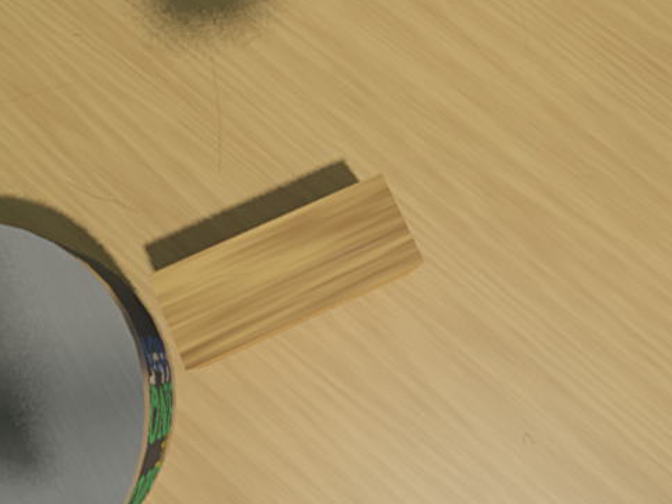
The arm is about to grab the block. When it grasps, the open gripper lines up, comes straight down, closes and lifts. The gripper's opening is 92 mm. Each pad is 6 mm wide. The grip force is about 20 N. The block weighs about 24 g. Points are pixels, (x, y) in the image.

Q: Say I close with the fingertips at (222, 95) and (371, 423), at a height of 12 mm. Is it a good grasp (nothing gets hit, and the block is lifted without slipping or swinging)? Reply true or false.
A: true
